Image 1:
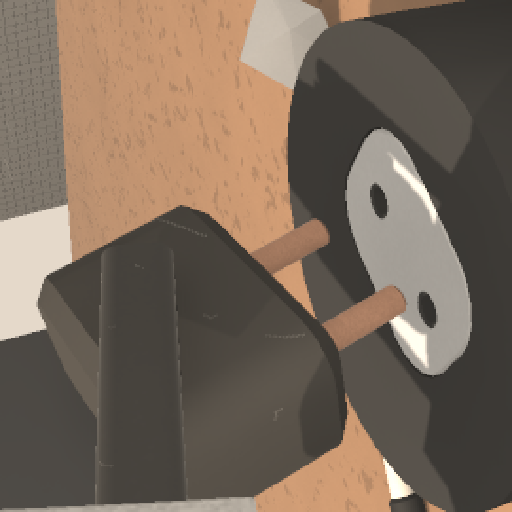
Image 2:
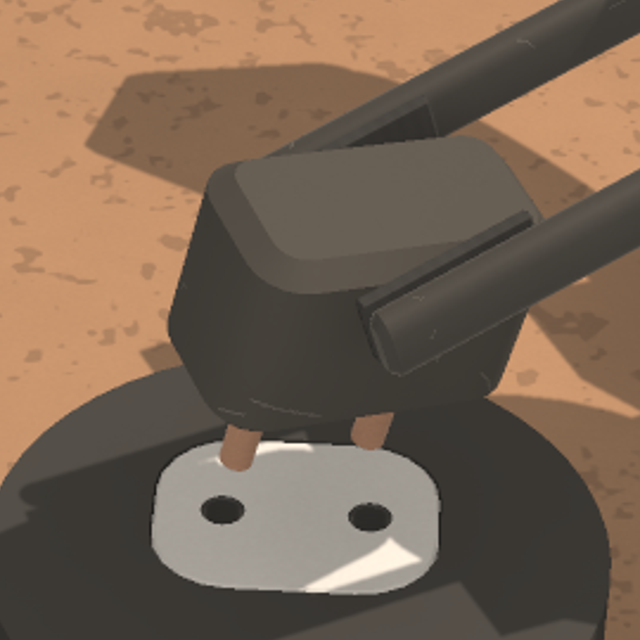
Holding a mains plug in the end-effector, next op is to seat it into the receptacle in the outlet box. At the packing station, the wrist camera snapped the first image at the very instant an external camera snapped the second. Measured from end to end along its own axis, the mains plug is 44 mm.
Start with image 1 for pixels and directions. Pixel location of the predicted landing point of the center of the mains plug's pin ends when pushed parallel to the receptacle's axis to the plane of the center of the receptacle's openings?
(408, 248)

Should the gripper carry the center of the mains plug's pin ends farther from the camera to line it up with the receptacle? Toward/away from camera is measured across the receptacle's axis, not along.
Yes

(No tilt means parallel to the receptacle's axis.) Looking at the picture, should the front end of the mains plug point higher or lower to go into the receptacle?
lower

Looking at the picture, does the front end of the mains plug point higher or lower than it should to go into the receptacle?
higher

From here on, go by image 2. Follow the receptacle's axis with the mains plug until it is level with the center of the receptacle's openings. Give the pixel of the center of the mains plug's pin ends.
(299, 500)

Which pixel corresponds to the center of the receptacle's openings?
(296, 513)

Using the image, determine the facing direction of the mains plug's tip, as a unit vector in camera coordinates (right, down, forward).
[-0.23, 0.70, 0.68]

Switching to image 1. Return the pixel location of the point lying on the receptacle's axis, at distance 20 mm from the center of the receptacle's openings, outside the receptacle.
(283, 287)

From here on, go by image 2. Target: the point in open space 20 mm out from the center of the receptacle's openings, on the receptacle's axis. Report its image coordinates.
(300, 391)

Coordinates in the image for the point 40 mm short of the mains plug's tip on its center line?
(380, 219)

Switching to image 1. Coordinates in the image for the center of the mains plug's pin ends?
(359, 262)

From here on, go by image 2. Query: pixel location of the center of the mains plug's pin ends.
(301, 450)

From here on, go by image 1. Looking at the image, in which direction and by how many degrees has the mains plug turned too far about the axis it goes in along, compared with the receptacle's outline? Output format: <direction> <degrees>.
counterclockwise 28

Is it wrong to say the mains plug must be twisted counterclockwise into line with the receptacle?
Yes

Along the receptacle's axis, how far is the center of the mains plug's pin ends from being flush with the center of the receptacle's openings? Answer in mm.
8 mm

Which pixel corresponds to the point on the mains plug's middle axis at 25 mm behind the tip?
(216, 343)

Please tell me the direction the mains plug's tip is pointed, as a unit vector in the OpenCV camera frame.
[0.86, -0.47, 0.19]

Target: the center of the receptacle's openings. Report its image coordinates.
(402, 254)
